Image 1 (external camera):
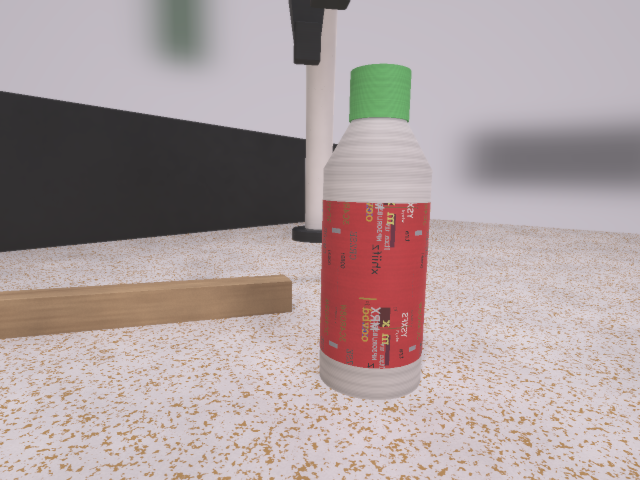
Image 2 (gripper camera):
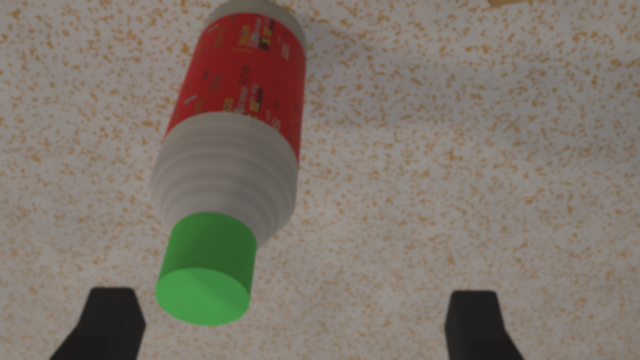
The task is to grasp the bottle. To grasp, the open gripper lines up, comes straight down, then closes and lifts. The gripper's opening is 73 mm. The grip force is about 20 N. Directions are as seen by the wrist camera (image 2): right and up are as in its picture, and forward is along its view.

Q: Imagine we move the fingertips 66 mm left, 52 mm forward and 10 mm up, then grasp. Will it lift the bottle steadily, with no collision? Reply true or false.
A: false

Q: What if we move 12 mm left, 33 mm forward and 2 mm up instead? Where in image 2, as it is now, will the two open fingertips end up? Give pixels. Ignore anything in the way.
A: (134, 277) and (382, 279)

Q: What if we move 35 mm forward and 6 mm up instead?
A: (176, 262) and (421, 264)
